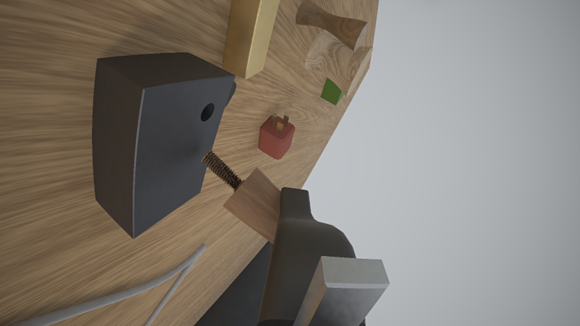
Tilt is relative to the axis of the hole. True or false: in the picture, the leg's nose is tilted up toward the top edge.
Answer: True
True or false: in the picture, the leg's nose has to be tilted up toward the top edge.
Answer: False
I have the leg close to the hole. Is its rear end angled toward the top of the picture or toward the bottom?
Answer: Bottom
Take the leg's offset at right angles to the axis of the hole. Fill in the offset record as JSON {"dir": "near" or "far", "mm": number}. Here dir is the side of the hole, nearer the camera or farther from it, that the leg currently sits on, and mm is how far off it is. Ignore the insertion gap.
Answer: {"dir": "far", "mm": 14}
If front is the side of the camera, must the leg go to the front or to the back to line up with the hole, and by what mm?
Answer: To the front, 14 mm.
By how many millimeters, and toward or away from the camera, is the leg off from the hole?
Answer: 14 mm away from the camera.
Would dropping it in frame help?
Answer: No
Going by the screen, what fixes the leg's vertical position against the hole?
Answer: Bring it higher
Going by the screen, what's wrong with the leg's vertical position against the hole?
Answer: It's low
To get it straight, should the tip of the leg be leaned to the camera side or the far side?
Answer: Lean it 15° to the far side.
